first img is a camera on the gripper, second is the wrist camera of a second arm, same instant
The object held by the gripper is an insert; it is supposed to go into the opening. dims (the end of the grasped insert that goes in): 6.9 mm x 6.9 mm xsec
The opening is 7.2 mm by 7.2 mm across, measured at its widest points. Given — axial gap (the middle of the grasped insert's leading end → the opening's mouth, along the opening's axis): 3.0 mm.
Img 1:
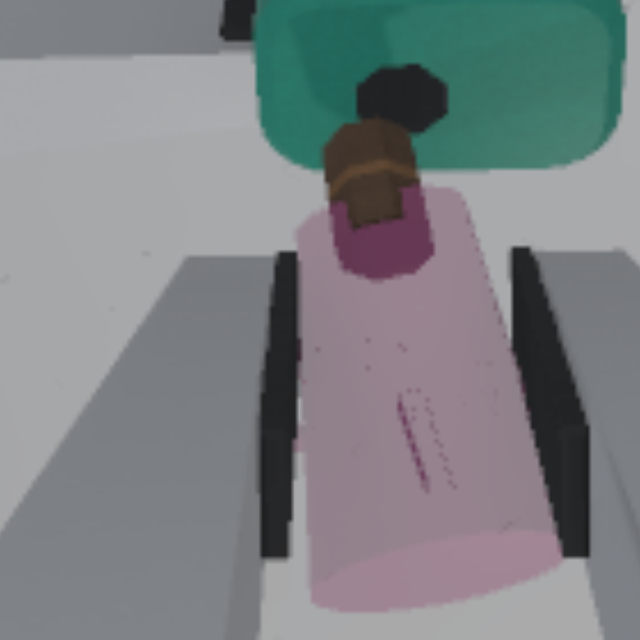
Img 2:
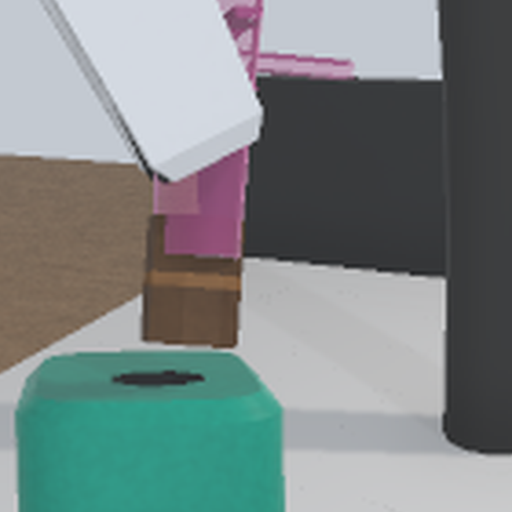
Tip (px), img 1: (367, 148)
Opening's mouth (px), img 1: (401, 100)
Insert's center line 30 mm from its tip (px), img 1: (429, 503)
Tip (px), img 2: (188, 345)
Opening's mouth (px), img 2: (157, 378)
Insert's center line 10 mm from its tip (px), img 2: (196, 215)
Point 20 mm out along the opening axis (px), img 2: (151, 125)
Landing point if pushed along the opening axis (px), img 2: (189, 383)
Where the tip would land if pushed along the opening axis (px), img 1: (366, 123)
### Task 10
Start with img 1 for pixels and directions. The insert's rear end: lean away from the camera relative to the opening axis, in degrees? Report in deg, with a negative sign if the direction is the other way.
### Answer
+6
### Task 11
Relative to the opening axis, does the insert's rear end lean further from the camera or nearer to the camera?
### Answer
Further
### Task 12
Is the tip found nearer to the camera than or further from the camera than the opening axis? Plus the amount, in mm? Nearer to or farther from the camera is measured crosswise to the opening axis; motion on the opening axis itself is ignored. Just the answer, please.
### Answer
Further, 2.2 mm
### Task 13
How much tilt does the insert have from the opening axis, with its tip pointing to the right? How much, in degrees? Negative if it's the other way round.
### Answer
-6
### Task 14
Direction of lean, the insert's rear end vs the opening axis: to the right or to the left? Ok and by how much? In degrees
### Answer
Right, 6 deg
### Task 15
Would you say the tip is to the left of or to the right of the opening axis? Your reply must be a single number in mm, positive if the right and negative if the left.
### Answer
-2.8
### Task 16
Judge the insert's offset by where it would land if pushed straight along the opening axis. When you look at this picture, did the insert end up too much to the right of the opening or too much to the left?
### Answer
left
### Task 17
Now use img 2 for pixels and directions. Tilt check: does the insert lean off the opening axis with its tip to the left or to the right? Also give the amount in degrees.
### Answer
Left, 5 deg
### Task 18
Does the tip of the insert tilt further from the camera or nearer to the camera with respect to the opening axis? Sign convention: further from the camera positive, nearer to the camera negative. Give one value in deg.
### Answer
-7
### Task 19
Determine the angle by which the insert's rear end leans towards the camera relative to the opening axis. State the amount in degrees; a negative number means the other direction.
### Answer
-7
